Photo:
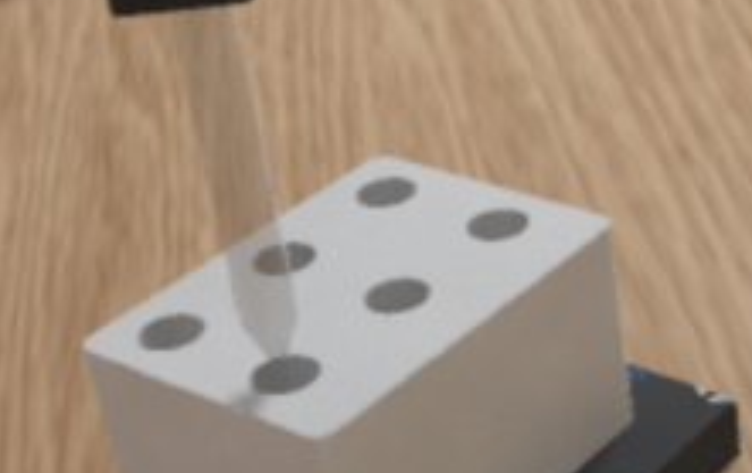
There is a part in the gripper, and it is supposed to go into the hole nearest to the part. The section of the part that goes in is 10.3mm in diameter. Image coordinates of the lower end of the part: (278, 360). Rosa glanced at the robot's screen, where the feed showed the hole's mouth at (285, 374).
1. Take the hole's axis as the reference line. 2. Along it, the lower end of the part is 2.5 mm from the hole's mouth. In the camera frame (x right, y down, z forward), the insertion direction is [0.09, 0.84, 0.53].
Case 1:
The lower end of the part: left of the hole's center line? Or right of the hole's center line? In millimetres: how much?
left, 0.5 mm
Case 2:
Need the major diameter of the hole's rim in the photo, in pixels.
73 px
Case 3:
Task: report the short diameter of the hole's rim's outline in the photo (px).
38 px
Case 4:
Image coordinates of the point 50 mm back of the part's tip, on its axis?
(221, 100)
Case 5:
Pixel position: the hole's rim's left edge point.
(249, 382)
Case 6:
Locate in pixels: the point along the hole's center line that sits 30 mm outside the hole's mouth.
(251, 224)
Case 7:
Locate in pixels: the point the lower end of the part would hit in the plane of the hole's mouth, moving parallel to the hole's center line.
(281, 372)
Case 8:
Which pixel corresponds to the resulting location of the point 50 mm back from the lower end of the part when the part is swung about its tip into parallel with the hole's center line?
(219, 100)
